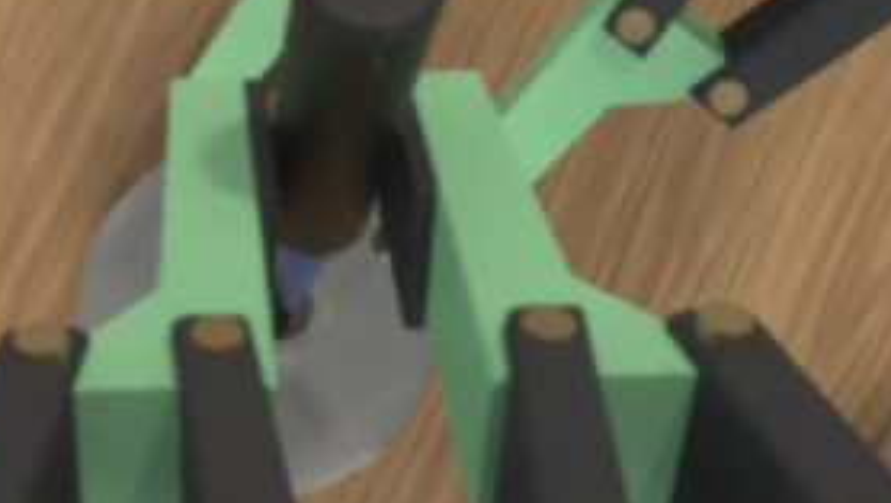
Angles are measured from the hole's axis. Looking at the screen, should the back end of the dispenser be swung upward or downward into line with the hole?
downward
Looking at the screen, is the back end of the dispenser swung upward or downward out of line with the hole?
upward
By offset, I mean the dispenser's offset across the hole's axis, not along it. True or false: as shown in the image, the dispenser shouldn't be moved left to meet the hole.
False
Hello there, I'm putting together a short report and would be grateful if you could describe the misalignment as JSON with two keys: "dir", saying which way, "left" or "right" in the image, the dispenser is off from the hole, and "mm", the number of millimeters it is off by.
{"dir": "right", "mm": 1.6}
